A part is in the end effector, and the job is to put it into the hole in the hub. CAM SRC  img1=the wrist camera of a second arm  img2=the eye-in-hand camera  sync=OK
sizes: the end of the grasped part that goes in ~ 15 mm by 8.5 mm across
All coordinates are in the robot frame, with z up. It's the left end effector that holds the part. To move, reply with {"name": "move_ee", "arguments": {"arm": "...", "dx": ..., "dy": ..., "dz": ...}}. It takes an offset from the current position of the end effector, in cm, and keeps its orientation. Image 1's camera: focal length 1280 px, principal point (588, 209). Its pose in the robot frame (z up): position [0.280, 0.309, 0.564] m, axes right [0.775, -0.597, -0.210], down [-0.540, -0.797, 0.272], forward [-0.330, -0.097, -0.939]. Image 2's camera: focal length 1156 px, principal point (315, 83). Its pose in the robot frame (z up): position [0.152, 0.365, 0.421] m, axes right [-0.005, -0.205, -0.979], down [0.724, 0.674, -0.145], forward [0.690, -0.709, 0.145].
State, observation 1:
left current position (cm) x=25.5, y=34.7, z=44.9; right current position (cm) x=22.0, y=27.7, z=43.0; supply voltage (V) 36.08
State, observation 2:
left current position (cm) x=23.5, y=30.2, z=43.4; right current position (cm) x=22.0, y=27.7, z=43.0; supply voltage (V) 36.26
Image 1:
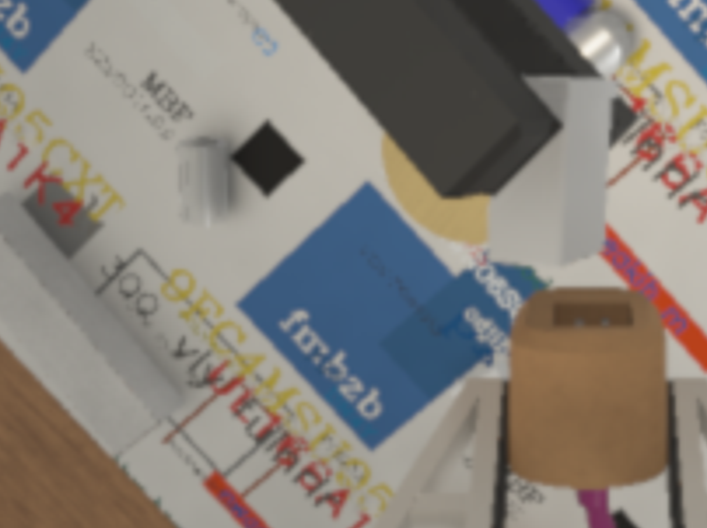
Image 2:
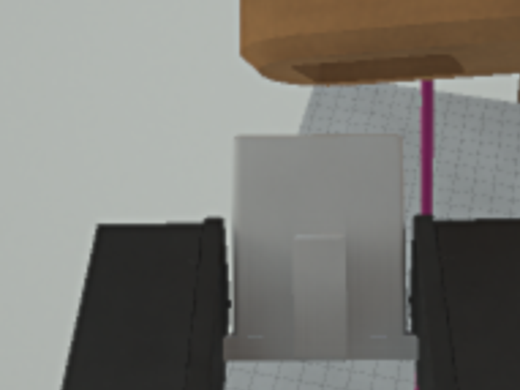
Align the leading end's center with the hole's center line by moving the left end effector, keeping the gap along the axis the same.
{"name": "move_ee", "arguments": {"arm": "left", "dx": 0.3, "dy": -0.3, "dz": -0.5}}
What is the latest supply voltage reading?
36.26 V
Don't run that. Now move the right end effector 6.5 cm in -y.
{"name": "move_ee", "arguments": {"arm": "right", "dx": 0.0, "dy": -6.5, "dz": 0.0}}
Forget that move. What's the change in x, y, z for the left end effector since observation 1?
x=-2.0, y=-4.5, z=-1.5
